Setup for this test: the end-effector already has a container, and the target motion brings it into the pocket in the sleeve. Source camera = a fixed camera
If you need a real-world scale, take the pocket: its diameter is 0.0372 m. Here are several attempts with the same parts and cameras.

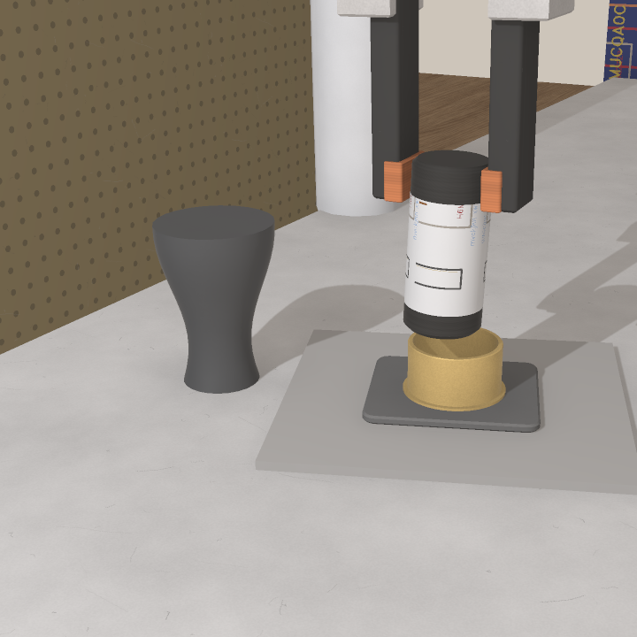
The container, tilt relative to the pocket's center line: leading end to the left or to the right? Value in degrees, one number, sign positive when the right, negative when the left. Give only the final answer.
-2
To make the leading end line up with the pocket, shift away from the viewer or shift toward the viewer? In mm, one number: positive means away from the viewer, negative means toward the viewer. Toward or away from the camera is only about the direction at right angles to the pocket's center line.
9
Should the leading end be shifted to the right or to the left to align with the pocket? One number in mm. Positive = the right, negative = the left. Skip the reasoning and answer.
6
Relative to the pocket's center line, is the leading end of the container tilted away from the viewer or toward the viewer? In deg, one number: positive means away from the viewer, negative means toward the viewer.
0
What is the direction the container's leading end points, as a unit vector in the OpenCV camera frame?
[-0.02, 0.93, 0.38]

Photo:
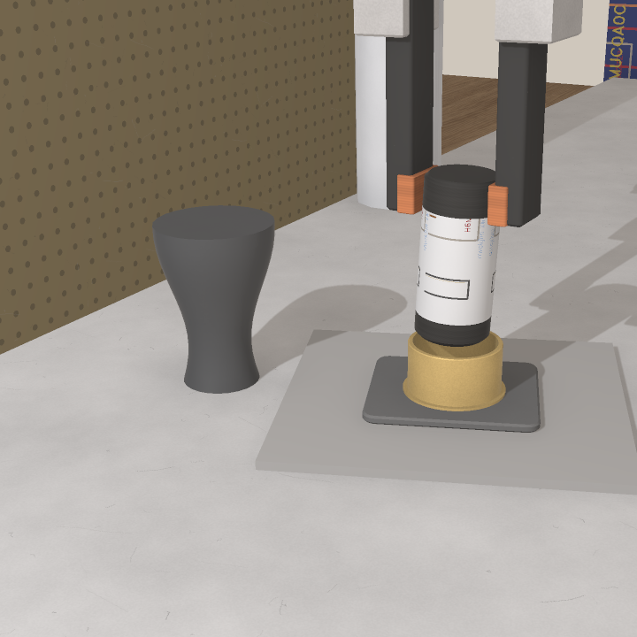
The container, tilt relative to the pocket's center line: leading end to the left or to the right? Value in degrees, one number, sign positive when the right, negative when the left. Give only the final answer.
-3
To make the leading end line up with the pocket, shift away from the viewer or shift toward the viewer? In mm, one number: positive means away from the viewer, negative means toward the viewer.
-7
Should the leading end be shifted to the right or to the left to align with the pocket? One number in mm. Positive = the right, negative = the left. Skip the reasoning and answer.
2
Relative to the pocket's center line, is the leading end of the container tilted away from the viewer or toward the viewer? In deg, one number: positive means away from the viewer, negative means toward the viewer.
1
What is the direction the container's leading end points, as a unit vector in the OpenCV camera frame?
[-0.03, 0.92, 0.39]

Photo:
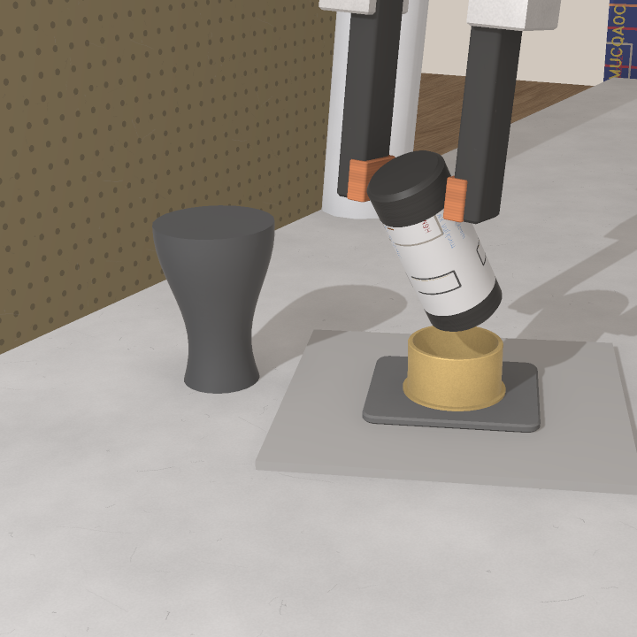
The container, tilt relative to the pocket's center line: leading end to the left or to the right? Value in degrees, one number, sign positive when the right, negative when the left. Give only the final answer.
22
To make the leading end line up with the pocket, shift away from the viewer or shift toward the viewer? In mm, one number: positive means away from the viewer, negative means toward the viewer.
1
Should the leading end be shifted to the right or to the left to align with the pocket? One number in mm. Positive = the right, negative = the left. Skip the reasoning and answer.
-4
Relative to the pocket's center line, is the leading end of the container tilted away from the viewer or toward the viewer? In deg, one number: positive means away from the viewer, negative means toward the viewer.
18
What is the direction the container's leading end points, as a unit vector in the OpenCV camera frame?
[0.42, 0.74, 0.53]

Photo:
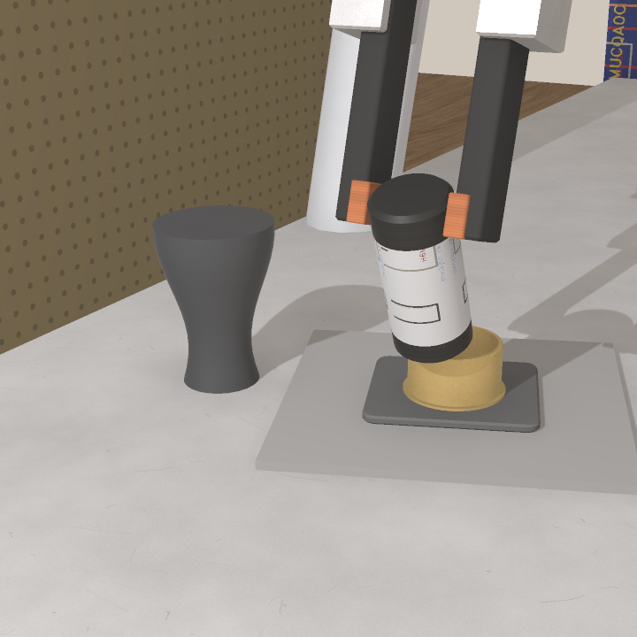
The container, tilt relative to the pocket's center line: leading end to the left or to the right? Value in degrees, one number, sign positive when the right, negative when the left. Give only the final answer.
8
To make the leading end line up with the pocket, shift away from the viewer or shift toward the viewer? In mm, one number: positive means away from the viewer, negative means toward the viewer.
20
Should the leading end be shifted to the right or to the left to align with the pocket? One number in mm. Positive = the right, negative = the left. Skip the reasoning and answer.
9
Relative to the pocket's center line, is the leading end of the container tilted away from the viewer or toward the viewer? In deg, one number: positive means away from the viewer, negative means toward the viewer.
18
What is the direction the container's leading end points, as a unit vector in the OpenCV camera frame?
[0.19, 0.77, 0.61]

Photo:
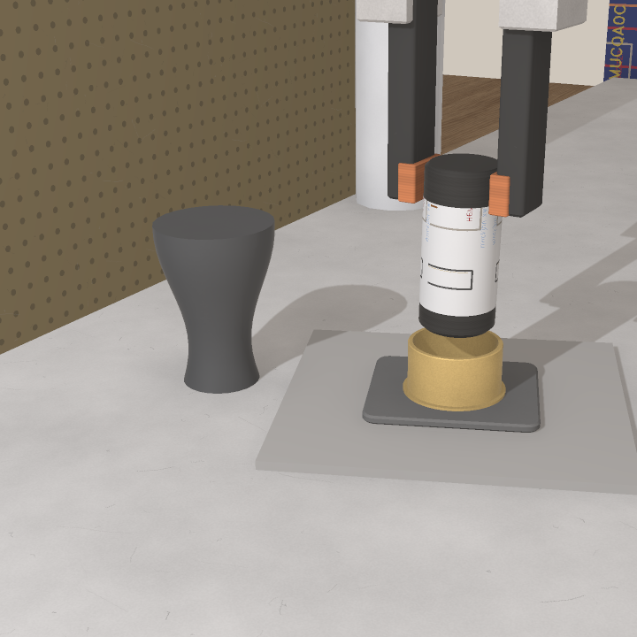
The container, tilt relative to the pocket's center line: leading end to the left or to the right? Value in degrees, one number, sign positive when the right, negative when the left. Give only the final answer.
-1
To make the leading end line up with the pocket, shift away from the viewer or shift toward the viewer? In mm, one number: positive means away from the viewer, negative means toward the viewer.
-4
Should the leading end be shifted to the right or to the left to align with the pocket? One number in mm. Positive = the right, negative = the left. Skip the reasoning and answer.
0
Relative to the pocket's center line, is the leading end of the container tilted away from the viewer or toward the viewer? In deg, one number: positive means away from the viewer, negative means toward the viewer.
2
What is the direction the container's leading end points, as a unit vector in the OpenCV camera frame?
[0.00, 0.92, 0.39]

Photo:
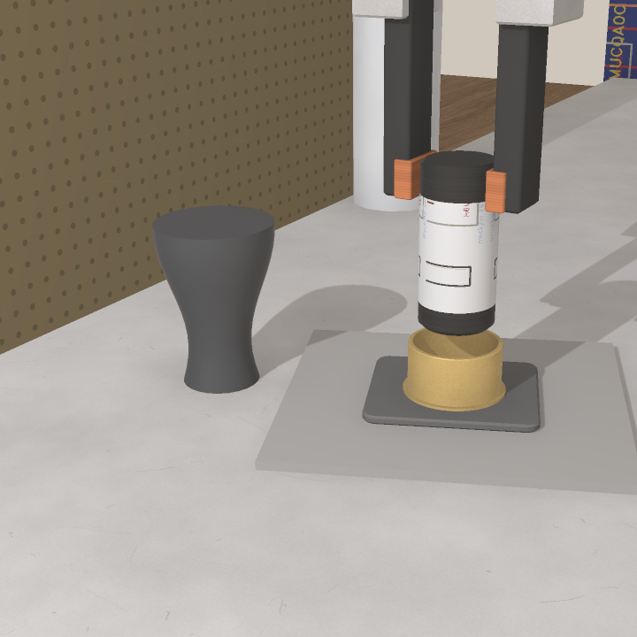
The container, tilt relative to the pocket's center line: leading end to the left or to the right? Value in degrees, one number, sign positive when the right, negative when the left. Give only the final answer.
0
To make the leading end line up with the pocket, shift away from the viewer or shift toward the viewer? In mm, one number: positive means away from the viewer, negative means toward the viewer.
0
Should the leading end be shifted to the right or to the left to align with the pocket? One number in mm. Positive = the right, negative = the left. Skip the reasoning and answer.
0
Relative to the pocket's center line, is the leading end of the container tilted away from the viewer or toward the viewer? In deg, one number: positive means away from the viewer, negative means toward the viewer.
0
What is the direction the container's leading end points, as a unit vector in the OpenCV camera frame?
[0.02, 0.93, 0.36]
